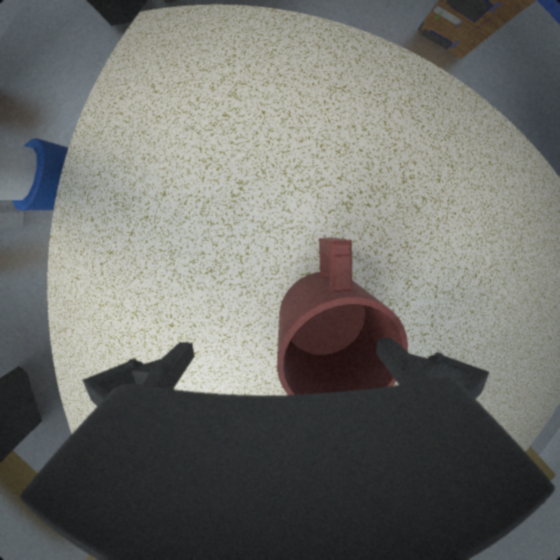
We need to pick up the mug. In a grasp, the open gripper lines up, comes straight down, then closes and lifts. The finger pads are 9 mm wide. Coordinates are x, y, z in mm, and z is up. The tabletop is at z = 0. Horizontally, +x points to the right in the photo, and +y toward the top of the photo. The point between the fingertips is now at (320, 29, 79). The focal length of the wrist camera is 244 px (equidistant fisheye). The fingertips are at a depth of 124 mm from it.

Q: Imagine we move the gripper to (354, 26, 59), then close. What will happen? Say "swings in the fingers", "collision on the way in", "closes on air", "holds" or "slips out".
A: holds
